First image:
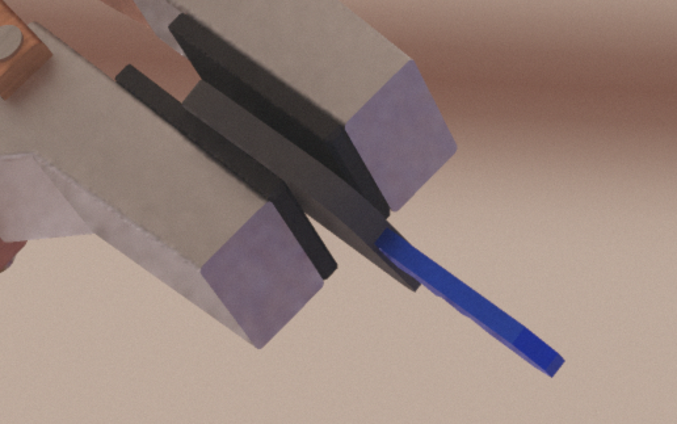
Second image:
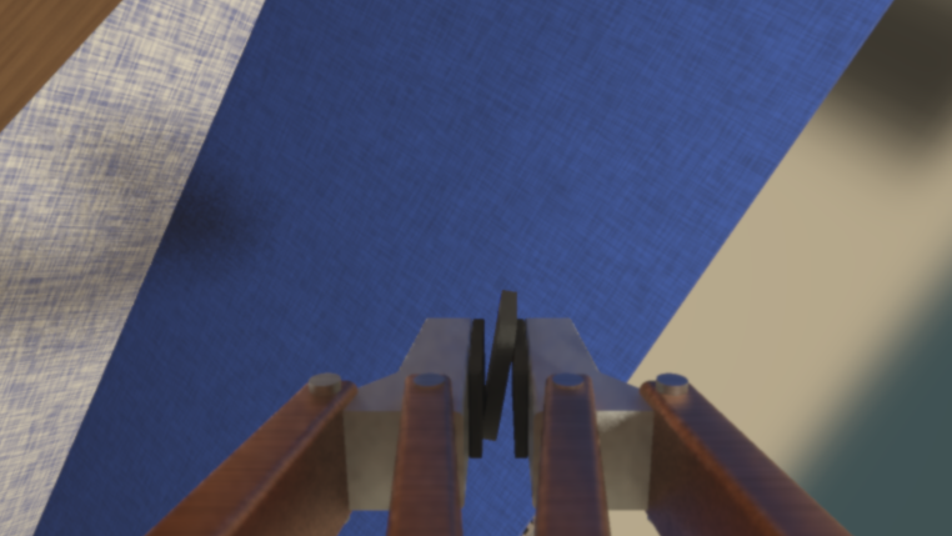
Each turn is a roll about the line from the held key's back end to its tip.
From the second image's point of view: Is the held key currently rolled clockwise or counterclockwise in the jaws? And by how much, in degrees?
Clockwise, 9°
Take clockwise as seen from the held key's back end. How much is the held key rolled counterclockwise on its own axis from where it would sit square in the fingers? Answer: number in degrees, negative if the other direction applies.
-9
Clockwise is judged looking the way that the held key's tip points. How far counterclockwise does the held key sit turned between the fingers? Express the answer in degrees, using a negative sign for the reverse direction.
-9
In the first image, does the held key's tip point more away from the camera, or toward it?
Toward
